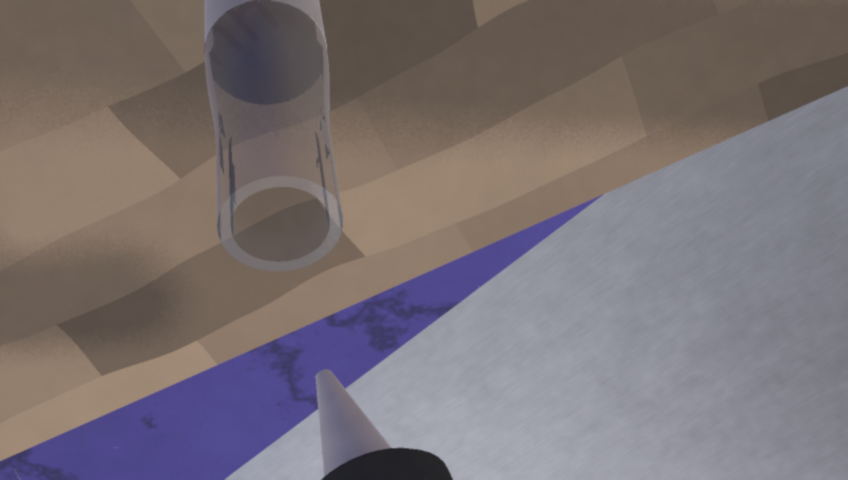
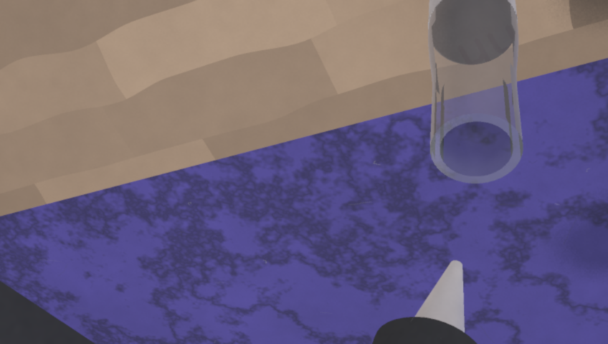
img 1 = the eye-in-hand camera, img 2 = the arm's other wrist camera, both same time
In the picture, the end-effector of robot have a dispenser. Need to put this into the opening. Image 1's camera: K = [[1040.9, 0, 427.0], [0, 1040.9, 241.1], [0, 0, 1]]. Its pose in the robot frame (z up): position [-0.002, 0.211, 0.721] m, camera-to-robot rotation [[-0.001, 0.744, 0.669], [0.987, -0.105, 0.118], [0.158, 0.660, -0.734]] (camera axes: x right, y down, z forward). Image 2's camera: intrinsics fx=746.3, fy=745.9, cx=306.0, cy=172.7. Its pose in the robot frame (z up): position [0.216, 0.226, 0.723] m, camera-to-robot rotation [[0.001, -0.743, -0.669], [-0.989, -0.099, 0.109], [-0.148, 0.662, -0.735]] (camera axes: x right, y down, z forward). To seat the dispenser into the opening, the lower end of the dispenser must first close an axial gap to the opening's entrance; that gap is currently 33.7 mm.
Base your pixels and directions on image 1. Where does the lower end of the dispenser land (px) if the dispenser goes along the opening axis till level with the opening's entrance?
(306, 217)
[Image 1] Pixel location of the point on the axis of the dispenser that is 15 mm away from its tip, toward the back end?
(357, 459)
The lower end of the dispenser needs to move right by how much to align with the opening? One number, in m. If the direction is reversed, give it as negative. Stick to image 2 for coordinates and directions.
+0.004
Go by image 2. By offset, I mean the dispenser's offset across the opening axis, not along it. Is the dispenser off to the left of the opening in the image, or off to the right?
It's off to the left.
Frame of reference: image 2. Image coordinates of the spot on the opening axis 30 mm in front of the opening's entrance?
(479, 248)
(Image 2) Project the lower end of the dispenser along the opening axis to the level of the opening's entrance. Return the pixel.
(456, 151)
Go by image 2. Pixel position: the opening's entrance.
(476, 149)
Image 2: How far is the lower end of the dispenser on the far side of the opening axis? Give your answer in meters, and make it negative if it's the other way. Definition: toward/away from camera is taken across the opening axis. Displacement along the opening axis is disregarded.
0.000
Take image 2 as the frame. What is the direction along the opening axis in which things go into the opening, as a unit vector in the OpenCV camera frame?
[0.15, -0.66, 0.73]
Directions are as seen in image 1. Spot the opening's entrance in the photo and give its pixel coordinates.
(280, 225)
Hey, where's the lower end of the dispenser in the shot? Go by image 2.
(456, 264)
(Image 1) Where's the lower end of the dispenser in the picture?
(323, 375)
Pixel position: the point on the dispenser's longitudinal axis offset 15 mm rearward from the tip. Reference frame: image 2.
(439, 325)
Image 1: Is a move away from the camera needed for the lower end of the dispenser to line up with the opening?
Yes
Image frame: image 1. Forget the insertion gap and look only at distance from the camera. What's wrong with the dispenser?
Too close to the camera.
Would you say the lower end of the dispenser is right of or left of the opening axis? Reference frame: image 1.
Right
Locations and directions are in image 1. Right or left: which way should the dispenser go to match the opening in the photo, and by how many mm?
Left, 4 mm
